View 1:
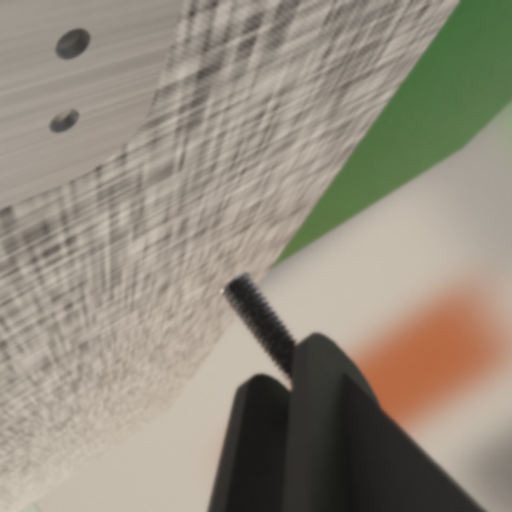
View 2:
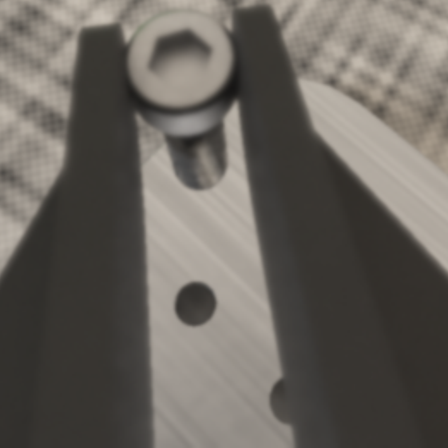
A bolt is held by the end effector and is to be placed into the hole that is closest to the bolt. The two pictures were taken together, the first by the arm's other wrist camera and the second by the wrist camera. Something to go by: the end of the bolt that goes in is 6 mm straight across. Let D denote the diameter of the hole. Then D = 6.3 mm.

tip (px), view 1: [233, 281]
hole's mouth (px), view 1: [73, 44]
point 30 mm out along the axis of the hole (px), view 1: [181, 197]
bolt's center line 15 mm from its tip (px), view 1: [286, 354]
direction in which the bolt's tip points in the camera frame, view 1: [-0.59, -0.81, 0.07]
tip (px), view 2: [200, 164]
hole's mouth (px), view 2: [195, 303]
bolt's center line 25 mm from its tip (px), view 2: [182, 70]
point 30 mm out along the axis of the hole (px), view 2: [185, 246]
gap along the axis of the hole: 0.0449 m
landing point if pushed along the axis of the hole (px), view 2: [210, 271]
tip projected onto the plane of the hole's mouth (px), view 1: [78, 63]
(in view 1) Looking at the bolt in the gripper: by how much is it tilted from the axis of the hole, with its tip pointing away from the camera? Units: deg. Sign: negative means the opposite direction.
3
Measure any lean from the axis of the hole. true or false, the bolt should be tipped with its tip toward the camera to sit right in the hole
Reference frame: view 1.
true
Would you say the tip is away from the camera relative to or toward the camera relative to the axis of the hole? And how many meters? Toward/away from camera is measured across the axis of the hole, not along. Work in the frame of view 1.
away, 0.0048 m
